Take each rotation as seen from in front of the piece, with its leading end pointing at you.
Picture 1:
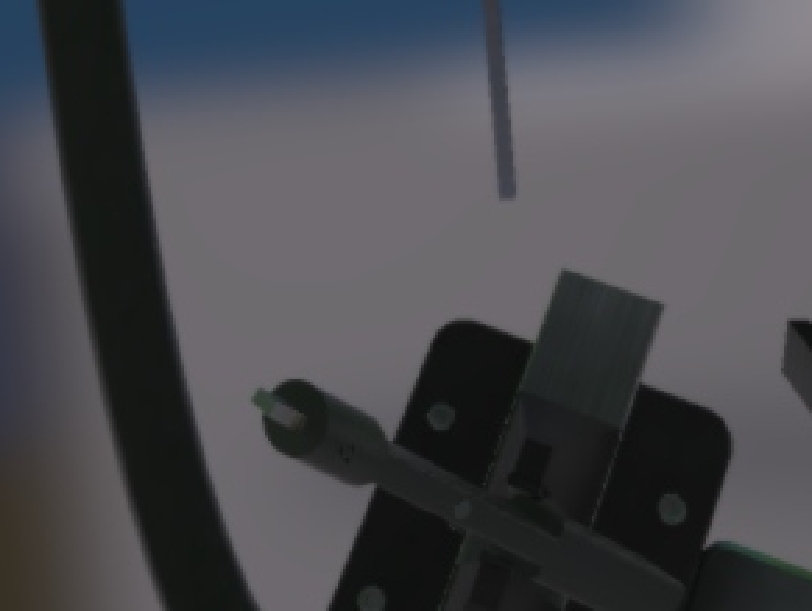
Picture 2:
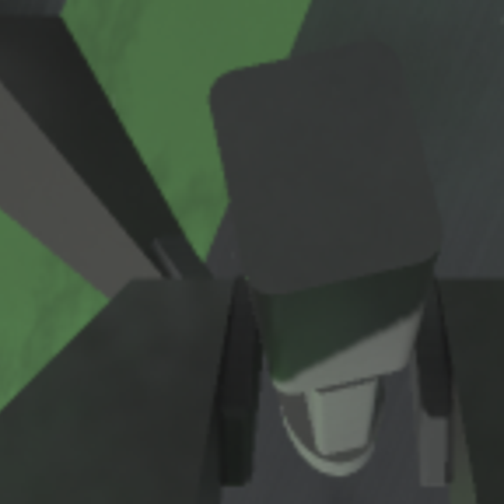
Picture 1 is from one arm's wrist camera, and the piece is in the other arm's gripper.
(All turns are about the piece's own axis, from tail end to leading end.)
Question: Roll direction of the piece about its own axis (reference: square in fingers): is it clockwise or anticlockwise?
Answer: Clockwise
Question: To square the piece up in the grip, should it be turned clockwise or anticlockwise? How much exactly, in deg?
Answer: 13 degrees anticlockwise
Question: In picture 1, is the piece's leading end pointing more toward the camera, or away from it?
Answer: Toward
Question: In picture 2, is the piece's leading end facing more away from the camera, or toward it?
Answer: Away
